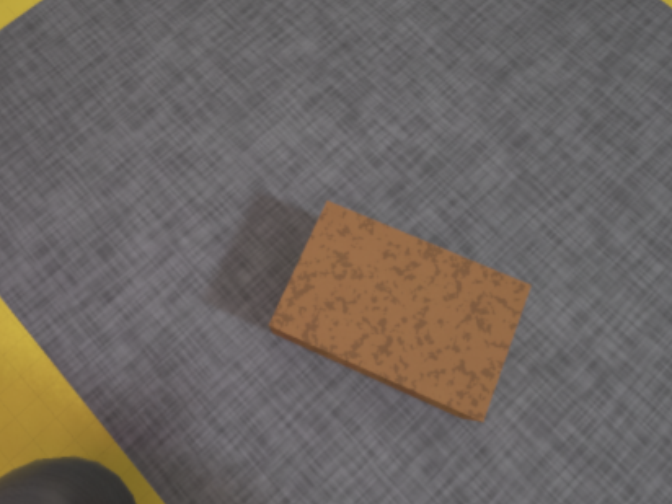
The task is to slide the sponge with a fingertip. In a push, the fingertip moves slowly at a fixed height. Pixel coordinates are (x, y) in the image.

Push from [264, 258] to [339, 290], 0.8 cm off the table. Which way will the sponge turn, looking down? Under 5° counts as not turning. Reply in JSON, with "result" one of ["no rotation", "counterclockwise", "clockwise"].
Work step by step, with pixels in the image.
In the image, it goes mostly right.
The center of mass is at [394, 310].
The push's line passes through the center of mass.
Pushing right, through the center of mass, slides it with almost no turn.
Answer: {"result": "no rotation"}
